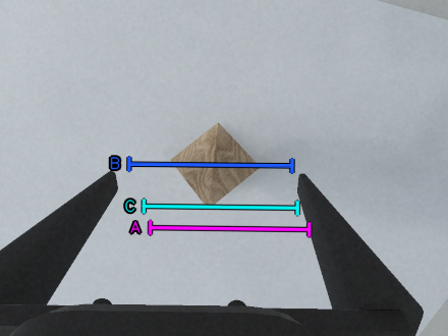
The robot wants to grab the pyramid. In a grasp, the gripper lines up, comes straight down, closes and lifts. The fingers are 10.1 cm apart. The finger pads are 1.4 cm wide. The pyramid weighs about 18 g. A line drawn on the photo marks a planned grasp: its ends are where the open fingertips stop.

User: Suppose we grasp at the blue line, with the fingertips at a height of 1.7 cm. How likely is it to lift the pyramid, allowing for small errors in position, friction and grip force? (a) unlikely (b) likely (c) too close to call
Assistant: a
